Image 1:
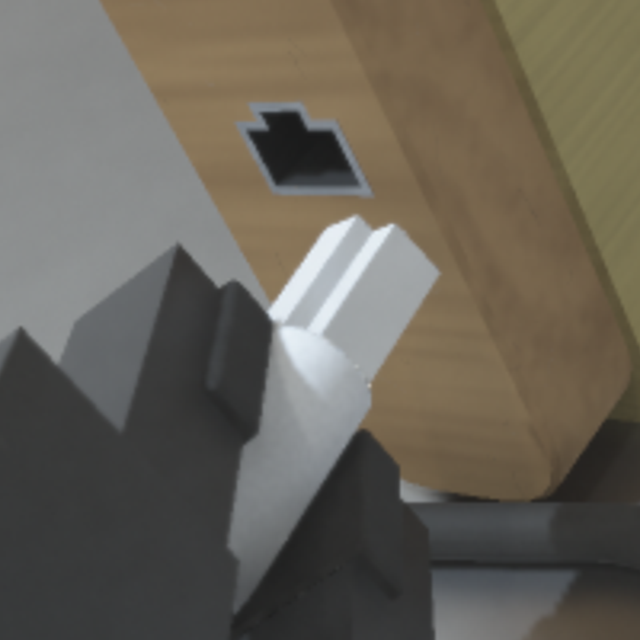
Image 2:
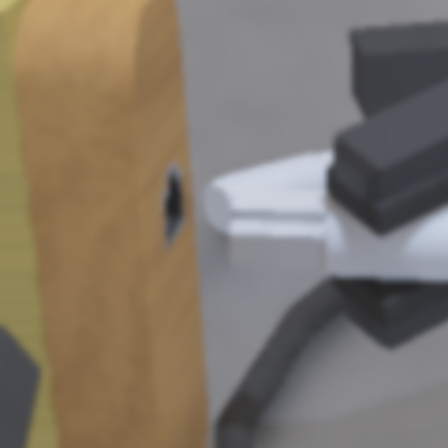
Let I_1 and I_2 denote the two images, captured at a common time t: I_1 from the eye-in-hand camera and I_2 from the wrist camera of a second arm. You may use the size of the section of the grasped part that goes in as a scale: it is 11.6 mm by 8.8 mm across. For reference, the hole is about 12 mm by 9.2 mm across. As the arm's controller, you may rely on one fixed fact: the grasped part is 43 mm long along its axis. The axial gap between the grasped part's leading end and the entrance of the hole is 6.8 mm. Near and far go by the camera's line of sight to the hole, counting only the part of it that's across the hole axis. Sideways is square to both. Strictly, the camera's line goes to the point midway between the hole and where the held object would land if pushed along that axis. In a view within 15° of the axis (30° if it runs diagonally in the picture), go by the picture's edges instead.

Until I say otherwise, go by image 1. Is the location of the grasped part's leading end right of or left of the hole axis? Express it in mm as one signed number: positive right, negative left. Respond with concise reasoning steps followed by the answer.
Tip at (381,260), hole at (303,158)
Gap along the axis ≈ 6.8 mm
Pushed straight in, it lands at (418,216)
Its miss has a component of 124.5 px right
Scale that way ≈ 10.21 px/mm
Offset = 124.5 / 10.21 = 12.2 mm
Final answer: +12.2
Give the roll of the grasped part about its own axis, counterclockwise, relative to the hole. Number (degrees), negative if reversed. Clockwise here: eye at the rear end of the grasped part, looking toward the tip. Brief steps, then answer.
Across its tip, its midline runs from (351,228) to (410,292)
Matched to the hole, that would run from (361,226) to (400,294)
So it's rolled about 18° counterclockwise
Final answer: +18
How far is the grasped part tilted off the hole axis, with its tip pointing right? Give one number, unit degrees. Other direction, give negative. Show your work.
Tip at (381,260)
20 mm back along its center line: (279,412)
If it were straight, that would be at (262,401)
The difference has a component of 20.5 px right
At about 11.12 px/mm, that's 20.5 / 11.12 = 1.8 mm
Its rear end leans asin(1.8 / 20) = 5° that way, so its tip points left
Final answer: -5
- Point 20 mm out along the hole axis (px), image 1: (185,287)
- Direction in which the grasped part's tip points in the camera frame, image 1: [0.45, -0.74, 0.50]
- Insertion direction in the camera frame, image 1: [0.53, -0.69, 0.50]
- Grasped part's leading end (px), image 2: (234,226)
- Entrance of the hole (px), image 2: (174,208)
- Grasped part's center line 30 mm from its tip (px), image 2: (422,234)
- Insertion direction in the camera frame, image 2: [-0.98, -0.04, 0.20]
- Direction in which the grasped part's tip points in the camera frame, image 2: [-0.99, -0.06, 0.11]
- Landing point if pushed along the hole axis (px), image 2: (192,226)
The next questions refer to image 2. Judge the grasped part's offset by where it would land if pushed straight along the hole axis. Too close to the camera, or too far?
Too far.
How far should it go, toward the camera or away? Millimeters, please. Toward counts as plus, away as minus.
+13.2 mm
